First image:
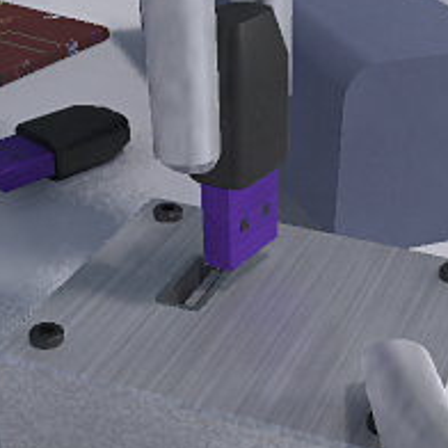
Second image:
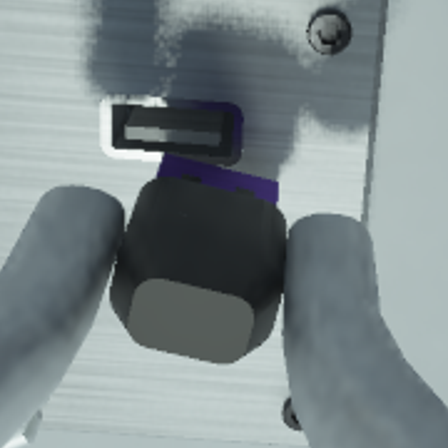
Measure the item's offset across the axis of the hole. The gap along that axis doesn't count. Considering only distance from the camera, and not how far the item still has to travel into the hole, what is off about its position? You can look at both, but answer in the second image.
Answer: It is too far from the camera

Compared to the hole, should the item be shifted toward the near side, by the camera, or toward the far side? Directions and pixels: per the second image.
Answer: Toward the near side, 3.2 mm.

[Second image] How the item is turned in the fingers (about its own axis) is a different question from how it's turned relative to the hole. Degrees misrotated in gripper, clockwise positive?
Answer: +8.2°

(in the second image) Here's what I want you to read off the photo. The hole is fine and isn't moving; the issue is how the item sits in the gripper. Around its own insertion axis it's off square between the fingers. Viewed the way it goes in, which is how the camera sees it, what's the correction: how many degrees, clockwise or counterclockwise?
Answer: 8.2 degrees counterclockwise

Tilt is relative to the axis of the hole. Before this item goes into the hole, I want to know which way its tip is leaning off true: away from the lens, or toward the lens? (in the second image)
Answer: Away from the lens

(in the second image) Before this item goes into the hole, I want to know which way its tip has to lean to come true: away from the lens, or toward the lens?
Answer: Toward the lens

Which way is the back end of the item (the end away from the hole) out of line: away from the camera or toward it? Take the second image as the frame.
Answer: Toward it

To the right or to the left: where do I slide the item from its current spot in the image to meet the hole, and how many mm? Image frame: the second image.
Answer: To the left, 5.9 mm

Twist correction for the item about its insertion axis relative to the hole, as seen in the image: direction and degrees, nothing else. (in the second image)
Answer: counterclockwise 10.9°

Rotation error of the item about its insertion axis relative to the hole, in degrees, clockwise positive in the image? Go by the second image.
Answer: +10.9

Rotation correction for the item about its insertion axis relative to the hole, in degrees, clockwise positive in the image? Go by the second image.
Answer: -10.9
